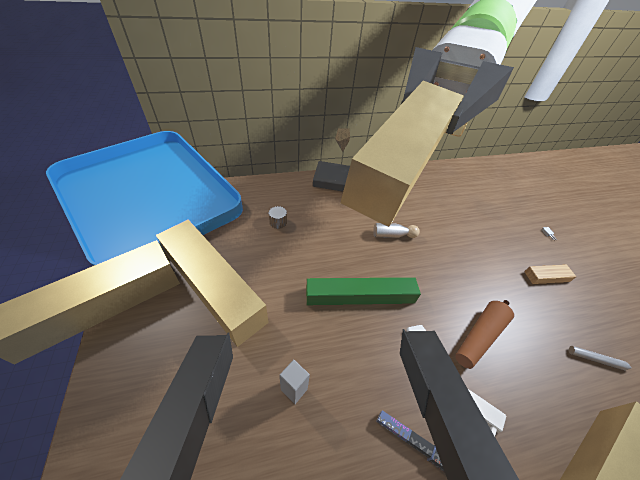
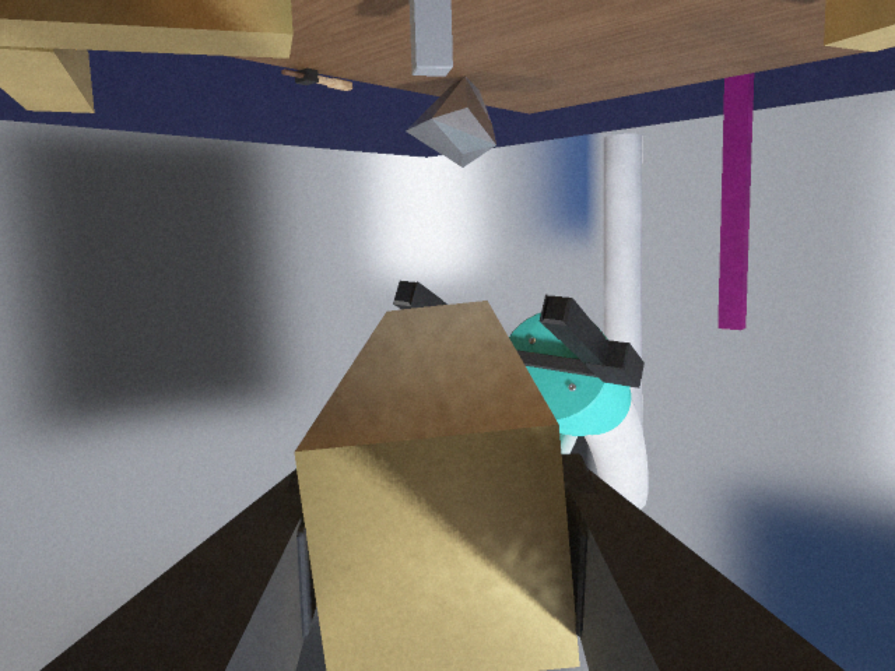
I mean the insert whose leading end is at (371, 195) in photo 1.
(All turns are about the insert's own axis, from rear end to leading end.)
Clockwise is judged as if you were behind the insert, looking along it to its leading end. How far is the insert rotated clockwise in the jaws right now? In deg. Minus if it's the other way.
-6.2
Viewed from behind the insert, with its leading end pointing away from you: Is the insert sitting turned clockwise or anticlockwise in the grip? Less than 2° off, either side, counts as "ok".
Anticlockwise
